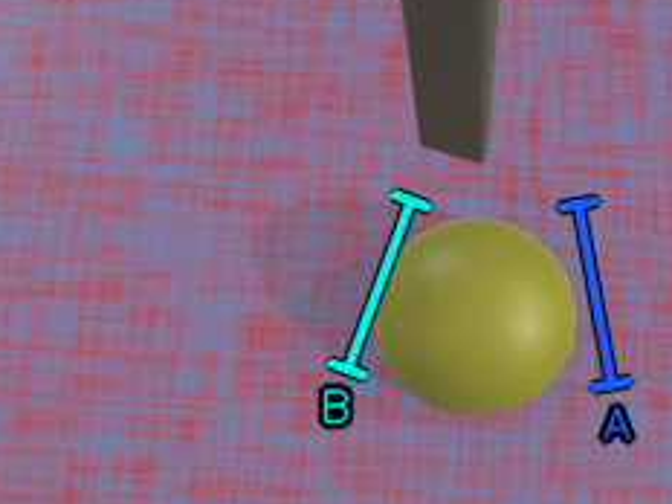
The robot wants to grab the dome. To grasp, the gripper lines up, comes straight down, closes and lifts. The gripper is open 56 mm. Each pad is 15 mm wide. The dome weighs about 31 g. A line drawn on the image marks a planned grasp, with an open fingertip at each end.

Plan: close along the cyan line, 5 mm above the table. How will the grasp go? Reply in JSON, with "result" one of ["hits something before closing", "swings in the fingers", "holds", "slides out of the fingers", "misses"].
{"result": "slides out of the fingers"}
